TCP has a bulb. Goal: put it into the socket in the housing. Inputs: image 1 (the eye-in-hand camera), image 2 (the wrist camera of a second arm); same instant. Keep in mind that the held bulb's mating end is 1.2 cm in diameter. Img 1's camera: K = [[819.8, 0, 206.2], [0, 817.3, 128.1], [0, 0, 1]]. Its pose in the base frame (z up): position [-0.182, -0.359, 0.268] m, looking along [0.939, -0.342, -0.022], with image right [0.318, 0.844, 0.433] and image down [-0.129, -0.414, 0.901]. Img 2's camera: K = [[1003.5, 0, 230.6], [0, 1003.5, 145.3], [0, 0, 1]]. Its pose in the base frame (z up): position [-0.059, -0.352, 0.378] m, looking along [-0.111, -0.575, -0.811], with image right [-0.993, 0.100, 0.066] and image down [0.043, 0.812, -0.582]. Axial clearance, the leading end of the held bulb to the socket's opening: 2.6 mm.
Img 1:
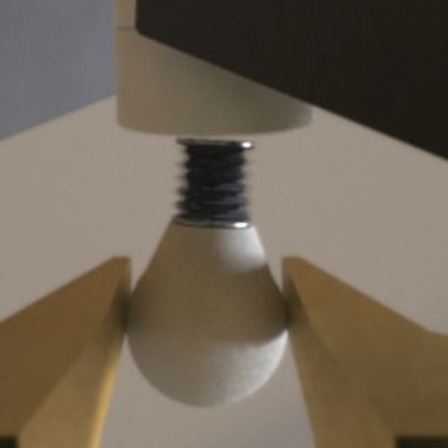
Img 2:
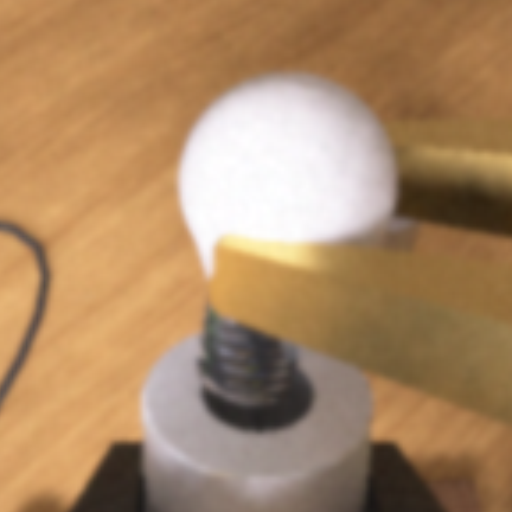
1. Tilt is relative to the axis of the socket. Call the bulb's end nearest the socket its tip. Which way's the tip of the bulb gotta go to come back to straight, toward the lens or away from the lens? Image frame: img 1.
Toward
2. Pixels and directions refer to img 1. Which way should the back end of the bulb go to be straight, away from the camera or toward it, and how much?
Away from the camera, 9 degrees.
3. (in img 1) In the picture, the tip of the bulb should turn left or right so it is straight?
left
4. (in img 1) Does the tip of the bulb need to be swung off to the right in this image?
No.
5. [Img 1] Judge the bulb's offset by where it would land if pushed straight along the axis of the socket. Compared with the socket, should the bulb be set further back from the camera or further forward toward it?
Further forward
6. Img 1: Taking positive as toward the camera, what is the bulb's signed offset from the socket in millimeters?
-1.7 mm
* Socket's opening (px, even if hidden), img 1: (215, 123)
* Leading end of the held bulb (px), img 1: (215, 139)
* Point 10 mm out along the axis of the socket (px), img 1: (215, 193)
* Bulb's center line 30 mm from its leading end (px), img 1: (205, 351)
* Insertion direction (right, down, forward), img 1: [-0.01, -0.99, -0.13]
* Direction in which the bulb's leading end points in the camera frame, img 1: [0.05, -1.00, 0.02]
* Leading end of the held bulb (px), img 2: (243, 373)
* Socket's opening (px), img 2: (257, 392)
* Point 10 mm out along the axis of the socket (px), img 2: (260, 324)
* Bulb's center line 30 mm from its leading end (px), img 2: (295, 146)
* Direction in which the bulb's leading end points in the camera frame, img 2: [-0.17, 0.88, 0.44]
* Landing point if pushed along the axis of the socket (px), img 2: (243, 390)
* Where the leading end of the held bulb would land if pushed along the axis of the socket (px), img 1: (215, 121)
